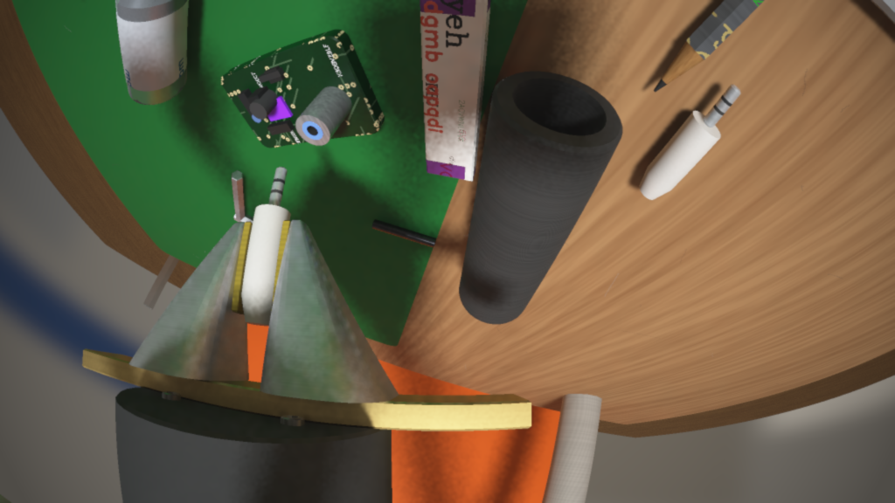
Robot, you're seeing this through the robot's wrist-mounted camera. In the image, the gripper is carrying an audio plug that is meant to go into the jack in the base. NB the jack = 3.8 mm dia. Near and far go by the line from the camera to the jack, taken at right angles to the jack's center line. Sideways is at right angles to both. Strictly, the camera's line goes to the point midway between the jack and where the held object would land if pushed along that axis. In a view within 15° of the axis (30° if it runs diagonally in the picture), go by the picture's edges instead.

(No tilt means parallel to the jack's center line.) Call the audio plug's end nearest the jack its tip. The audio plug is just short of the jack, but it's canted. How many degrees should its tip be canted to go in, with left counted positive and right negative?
-20°
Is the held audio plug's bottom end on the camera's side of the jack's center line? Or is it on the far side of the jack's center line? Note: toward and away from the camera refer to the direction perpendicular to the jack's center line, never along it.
far side
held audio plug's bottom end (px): (282, 168)
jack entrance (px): (312, 130)
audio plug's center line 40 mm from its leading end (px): (259, 305)
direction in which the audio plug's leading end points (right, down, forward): [0.00, -0.95, 0.31]
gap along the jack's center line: 10.4 mm
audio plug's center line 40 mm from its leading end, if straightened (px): (210, 286)
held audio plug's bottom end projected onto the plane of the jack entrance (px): (298, 145)
